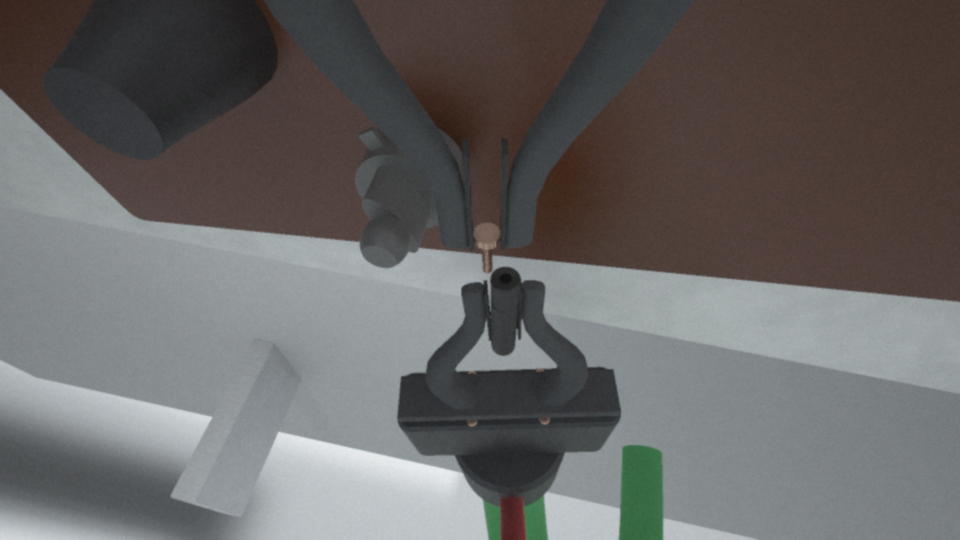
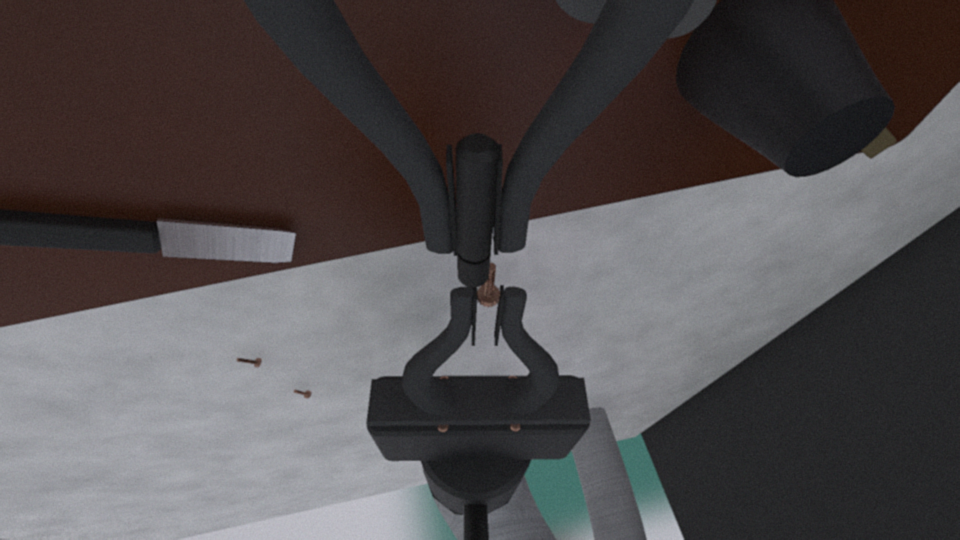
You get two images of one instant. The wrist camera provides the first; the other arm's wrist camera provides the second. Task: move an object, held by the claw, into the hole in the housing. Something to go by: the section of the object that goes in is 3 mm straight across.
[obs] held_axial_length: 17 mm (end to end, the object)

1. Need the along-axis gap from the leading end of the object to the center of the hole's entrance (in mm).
0.2 mm

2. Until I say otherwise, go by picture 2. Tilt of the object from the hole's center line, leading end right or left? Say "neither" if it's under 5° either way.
neither

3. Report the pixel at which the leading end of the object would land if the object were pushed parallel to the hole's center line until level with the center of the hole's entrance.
(491, 266)

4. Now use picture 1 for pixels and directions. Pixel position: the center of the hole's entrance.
(505, 278)

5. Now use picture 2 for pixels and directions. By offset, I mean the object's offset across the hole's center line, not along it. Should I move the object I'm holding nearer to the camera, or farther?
I should move it nearer.

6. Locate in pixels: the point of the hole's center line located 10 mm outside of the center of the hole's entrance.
(472, 294)

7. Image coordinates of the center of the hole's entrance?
(473, 275)

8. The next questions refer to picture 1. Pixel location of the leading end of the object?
(487, 269)

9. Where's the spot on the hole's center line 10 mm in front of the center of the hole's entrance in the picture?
(506, 257)

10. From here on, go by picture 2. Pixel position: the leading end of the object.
(491, 266)

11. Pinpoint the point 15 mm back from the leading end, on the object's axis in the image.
(488, 294)

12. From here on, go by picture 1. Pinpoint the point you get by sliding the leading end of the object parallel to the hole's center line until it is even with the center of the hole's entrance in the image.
(487, 269)
